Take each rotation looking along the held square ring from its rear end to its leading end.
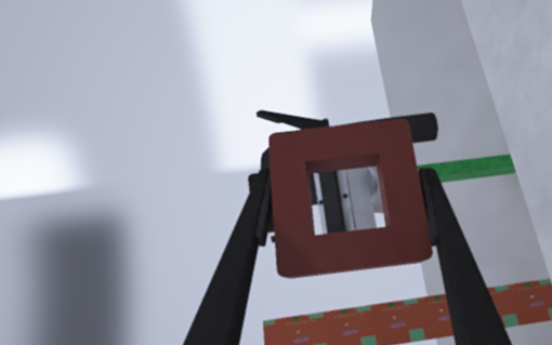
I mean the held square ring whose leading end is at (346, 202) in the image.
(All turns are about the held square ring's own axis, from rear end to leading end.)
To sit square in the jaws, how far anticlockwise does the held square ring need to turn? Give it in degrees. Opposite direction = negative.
-7

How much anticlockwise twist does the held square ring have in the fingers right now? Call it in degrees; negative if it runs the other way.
7
